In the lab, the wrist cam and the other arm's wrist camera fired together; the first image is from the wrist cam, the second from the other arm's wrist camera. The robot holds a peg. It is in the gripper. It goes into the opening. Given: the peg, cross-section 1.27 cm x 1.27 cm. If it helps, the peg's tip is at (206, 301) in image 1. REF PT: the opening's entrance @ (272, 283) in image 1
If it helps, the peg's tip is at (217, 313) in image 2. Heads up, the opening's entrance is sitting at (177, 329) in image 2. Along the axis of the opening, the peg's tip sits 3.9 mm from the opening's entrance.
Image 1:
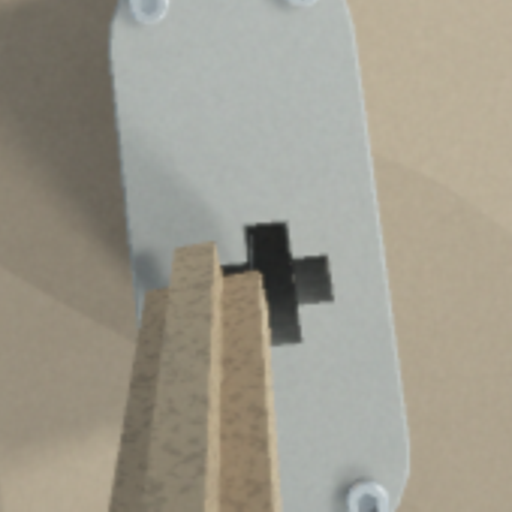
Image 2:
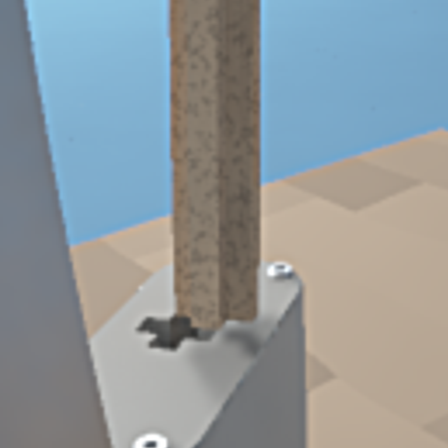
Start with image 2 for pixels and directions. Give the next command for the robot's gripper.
Tilt the peg's tail end 3° left and 6° to the near side, pivoting on its leading end. Twist it 5° clockwise, as seen from its tail end. Move the peg 6.7 mm left and 3.0 mm to the far side. Then guide it straight in.
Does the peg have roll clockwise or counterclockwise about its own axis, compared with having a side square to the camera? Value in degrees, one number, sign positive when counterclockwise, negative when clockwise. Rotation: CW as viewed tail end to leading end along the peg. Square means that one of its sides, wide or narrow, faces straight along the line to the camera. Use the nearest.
-17
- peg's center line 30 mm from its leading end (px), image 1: (199, 451)
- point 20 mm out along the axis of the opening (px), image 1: (277, 343)
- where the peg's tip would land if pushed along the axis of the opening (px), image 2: (219, 334)
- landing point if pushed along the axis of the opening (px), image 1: (207, 290)
